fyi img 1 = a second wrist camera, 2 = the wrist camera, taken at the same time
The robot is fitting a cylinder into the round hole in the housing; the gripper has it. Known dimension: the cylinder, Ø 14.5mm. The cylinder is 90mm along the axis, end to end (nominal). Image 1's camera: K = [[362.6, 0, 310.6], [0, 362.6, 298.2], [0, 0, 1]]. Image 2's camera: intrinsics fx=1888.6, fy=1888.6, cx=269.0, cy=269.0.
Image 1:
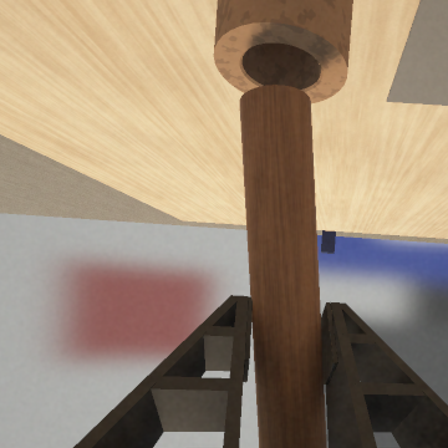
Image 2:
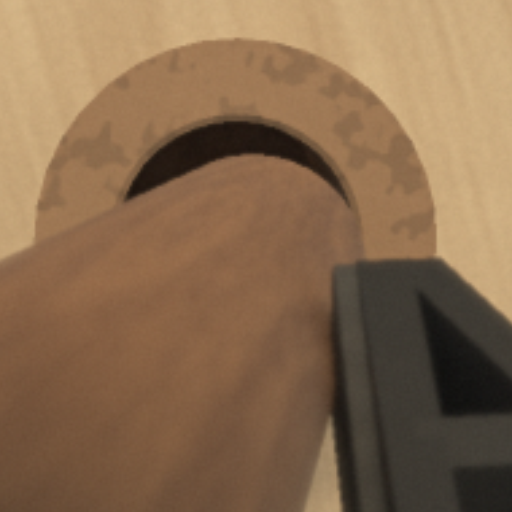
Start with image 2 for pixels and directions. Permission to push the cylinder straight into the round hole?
No. Swing the cylinder's rear end 7° right, pivoting on its tip. Move the cylinder 0.9 mm left and 1.0 mm up in the image. Then guide it straight in.
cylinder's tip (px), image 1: [275, 103]
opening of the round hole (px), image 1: [281, 71]
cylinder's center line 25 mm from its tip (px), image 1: [281, 227]
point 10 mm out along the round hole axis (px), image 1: [278, 119]
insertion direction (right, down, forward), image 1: [0.08, -1.00, -0.02]
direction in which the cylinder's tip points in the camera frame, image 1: [-0.05, -1.00, -0.06]
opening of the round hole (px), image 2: [236, 241]
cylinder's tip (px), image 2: [253, 268]
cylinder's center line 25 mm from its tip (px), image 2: [208, 321]
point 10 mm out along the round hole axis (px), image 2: [241, 256]
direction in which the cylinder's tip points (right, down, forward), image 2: [0.08, -0.11, 0.99]
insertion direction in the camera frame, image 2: [-0.05, -0.11, 0.99]
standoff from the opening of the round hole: 7.3 mm
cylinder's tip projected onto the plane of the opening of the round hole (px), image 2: [249, 256]
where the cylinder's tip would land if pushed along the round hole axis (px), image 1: [278, 67]
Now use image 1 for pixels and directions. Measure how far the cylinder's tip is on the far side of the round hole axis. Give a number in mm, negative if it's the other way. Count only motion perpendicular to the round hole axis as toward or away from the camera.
-1.1
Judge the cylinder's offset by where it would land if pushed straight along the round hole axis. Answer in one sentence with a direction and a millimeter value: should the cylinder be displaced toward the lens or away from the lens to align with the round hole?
It should be displaced 1.1 mm away from the lens.
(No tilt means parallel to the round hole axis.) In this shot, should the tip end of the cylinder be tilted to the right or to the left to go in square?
It should be tilted to the right.
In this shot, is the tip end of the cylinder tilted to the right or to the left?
It's tilted to the left.
